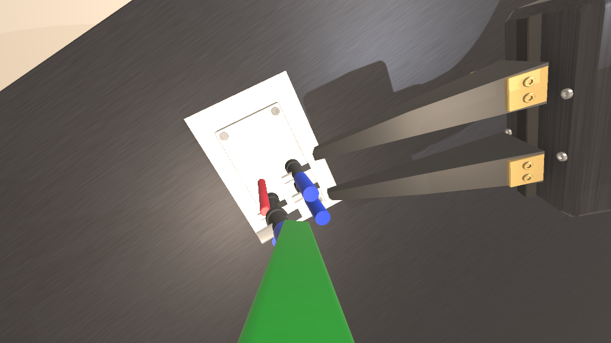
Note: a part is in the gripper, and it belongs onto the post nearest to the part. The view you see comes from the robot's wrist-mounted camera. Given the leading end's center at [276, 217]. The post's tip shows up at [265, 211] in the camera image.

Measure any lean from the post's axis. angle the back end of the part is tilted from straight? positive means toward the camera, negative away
+15.7°

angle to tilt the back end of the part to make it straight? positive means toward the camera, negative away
-15.7°

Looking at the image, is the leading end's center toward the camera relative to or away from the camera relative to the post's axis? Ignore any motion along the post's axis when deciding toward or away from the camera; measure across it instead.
Away

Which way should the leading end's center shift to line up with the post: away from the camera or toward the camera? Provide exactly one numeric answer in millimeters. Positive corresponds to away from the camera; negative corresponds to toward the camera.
-1.9

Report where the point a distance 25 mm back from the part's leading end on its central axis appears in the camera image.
[281, 226]

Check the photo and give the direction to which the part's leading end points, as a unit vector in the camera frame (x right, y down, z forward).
[-0.22, 0.01, 0.98]

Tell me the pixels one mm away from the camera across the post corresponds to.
1.4

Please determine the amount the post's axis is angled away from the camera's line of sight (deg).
25.1°

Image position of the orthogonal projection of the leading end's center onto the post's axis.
[266, 216]

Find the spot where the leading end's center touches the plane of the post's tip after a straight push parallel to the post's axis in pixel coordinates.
[275, 212]

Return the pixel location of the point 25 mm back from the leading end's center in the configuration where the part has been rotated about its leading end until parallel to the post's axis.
[281, 239]
